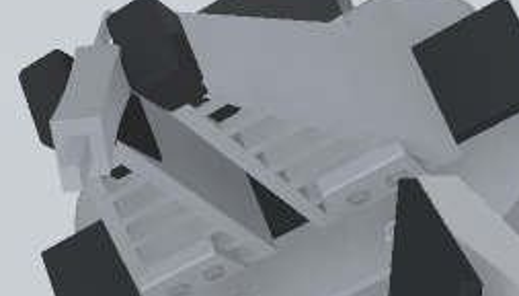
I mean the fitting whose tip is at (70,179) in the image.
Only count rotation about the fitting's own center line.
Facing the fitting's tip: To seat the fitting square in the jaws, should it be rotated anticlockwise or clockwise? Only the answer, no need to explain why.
Anticlockwise

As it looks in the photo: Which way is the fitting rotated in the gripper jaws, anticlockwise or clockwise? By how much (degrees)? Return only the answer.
25.3 degrees clockwise

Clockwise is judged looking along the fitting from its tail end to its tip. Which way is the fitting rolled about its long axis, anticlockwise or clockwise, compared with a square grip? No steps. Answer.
Anticlockwise

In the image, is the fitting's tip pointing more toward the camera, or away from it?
Toward

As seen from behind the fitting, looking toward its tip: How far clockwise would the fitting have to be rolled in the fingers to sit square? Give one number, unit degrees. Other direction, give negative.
+25.3
